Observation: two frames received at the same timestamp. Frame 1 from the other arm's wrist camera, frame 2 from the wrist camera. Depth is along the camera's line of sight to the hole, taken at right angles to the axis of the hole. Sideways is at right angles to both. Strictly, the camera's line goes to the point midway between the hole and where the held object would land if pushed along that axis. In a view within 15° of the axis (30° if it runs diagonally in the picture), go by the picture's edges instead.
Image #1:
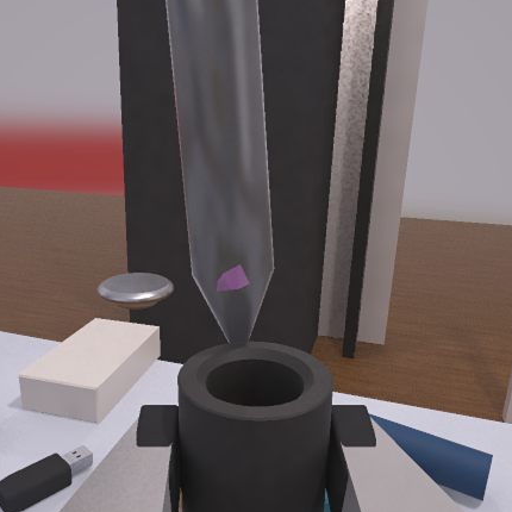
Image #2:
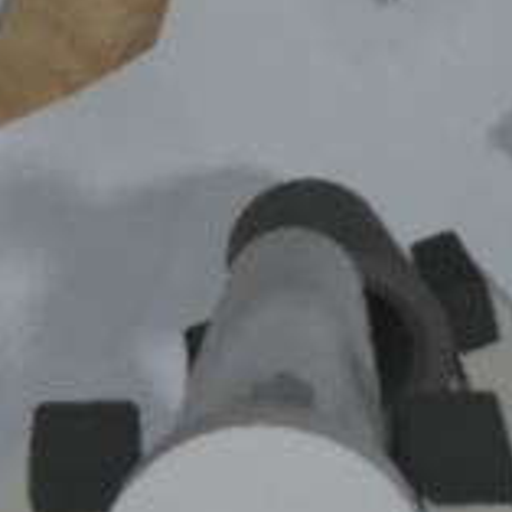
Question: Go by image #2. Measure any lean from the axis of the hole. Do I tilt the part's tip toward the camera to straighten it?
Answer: Yes.
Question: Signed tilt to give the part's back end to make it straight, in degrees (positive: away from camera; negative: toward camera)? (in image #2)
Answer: +6.1°
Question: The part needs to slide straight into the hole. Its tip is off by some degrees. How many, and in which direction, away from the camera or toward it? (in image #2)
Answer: 6.1 degrees, away from the camera.
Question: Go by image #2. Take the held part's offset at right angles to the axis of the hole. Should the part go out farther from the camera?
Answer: Yes
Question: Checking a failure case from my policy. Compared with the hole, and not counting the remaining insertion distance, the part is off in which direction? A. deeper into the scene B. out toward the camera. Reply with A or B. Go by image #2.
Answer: B
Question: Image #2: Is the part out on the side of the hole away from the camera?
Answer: No
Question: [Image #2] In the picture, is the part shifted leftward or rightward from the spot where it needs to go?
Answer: It's shifted leftward.
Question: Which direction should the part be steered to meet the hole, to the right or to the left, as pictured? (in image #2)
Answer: It should be steered to the right.
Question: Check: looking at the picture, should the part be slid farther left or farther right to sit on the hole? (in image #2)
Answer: Farther right
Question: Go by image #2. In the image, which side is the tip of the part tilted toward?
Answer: Right
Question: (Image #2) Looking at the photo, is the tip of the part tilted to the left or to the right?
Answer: To the right.
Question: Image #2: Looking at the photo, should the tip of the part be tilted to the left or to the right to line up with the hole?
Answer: To the left.
